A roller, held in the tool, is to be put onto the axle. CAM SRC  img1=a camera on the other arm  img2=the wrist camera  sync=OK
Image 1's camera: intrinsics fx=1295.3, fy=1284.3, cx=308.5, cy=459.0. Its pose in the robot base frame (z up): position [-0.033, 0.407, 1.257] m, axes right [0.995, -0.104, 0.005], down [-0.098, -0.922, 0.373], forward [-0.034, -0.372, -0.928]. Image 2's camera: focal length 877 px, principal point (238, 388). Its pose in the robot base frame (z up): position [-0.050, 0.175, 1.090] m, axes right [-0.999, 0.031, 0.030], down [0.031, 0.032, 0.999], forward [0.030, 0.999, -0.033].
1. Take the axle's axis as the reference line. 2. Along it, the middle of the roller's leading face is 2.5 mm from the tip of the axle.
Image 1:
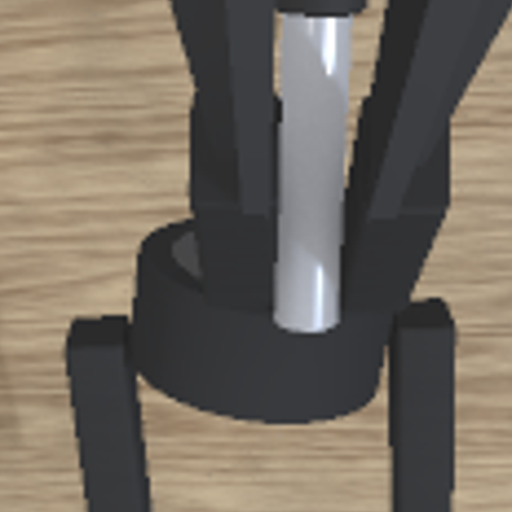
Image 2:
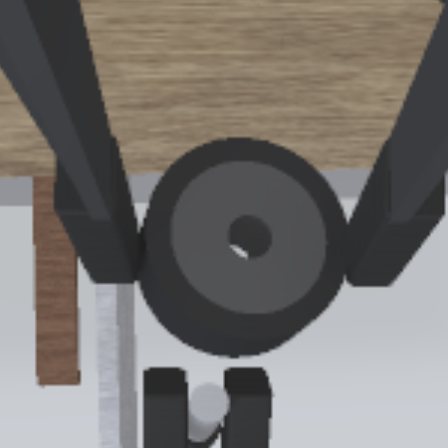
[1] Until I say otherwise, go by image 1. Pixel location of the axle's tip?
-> (305, 319)
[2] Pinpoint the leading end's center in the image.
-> (270, 260)
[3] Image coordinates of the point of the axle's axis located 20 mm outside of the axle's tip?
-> (301, 448)
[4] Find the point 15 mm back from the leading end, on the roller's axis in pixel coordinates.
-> (257, 346)
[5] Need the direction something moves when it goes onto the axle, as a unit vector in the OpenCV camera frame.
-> [0.04, -0.88, -0.48]
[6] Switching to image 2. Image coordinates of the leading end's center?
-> (230, 264)
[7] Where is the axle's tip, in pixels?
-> (209, 402)
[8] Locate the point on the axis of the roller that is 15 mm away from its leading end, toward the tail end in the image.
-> (246, 241)
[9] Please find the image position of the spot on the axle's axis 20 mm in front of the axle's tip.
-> (216, 387)
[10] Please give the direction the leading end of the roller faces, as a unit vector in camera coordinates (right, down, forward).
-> [-0.22, 0.17, 0.96]
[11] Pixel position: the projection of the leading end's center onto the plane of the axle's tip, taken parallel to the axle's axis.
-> (229, 268)
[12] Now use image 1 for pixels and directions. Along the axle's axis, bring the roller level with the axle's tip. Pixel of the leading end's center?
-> (270, 245)
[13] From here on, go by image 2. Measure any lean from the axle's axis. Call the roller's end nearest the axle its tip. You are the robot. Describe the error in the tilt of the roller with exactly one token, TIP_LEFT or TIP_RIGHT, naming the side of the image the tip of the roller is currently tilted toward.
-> TIP_LEFT
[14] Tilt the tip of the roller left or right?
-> Right
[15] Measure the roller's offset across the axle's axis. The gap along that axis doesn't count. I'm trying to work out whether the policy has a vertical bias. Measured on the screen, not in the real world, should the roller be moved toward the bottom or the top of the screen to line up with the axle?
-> Bottom
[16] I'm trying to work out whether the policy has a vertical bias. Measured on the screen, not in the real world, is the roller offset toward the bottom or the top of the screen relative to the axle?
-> Top
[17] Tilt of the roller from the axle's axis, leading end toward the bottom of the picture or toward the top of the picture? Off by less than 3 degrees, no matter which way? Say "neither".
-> neither
